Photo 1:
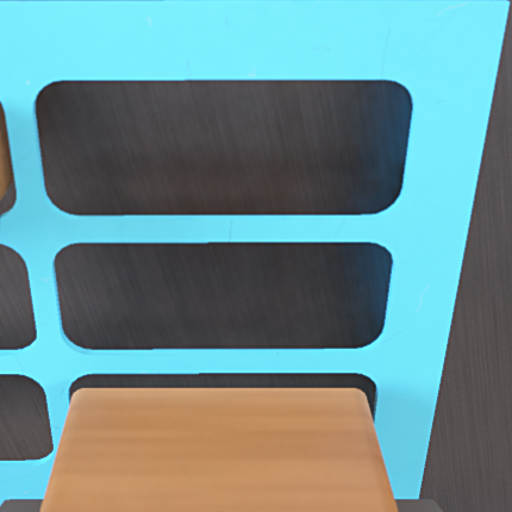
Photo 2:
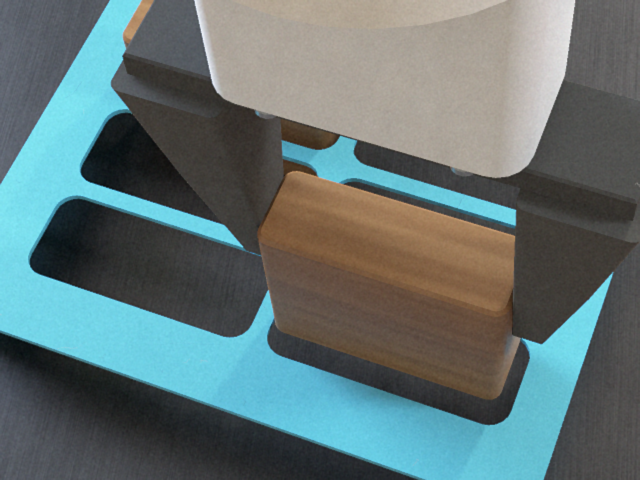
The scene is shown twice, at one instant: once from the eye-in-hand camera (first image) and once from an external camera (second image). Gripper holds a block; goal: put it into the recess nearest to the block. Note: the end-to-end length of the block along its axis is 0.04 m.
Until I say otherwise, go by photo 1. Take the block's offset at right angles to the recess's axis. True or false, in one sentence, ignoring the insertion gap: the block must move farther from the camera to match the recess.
True, it must move farther from the camera.
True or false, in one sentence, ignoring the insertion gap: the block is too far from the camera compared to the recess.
False, it is not too far from the camera.
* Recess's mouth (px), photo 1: [223, 421]
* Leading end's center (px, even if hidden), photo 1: [219, 424]
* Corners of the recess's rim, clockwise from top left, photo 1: [65, 373], [381, 372], [368, 465], [77, 466]
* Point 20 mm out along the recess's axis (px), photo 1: [224, 508]
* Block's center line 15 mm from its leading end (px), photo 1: [219, 489]
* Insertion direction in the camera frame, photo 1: [-0.01, -0.46, 0.89]
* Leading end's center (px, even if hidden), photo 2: [396, 331]
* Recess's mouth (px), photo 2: [397, 345]
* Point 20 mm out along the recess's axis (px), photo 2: [395, 303]
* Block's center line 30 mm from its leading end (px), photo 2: [393, 264]
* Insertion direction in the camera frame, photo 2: [0.06, 0.50, 0.86]
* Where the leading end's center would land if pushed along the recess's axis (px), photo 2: [396, 337]
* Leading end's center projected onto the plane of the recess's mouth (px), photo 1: [219, 413]
